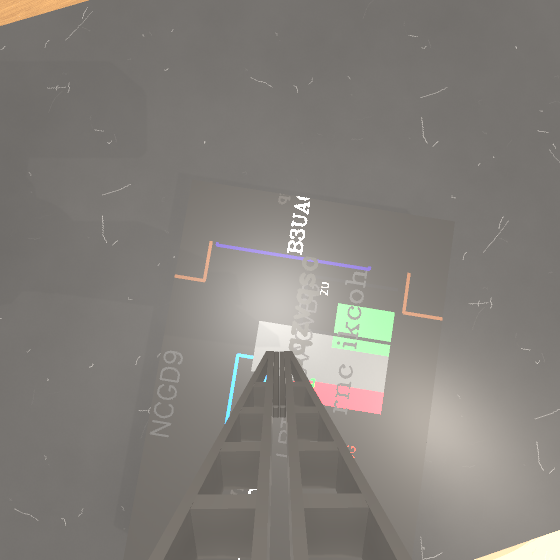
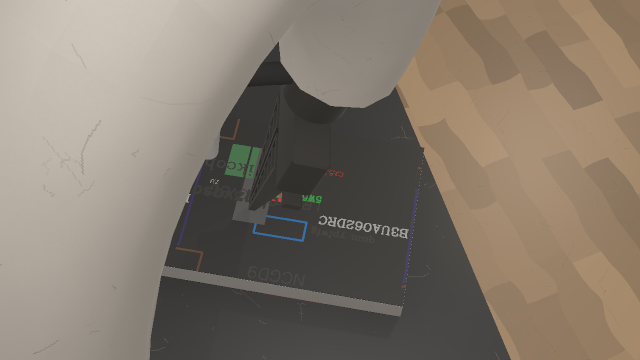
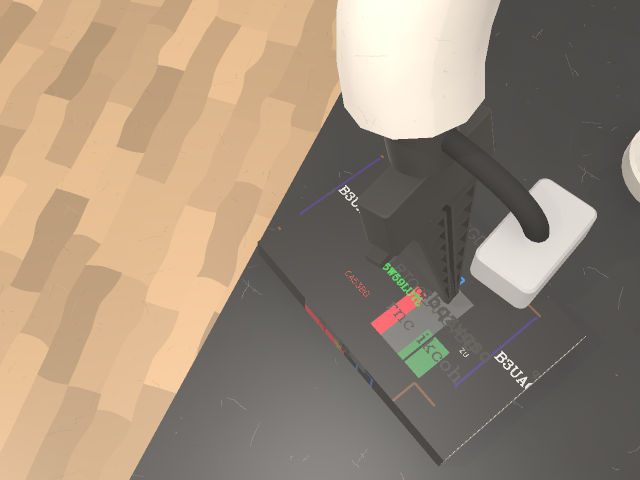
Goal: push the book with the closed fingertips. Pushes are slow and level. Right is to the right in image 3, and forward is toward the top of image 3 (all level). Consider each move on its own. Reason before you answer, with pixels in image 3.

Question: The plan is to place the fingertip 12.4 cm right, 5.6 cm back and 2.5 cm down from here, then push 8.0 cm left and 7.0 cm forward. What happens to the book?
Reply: Center of mass: (415, 293)
Path: (622, 383) to (501, 293)
Looking along the push, its line passes 4.6 cm right of the center of mass.
Pushing on the right turns it counterclockwise.
Answer: It slides, and turns counterclockwise by about 15° (seen from above).

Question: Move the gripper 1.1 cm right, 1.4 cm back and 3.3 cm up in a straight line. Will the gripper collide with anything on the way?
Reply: Path of the gripper's tip: (450, 297) to (475, 299)
Height above the table: 3.2 cm to 6.4 cm
Nothing is in the way.
Answer: No

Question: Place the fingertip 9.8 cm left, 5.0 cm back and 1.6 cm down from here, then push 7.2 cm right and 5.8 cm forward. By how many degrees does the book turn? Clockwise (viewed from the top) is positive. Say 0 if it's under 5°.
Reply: Center of mass: (415, 293)
Path: (314, 370) to (410, 295)
The line of the push goes through the center of mass.
That leaves almost no lever to turn it.
Answer: 0
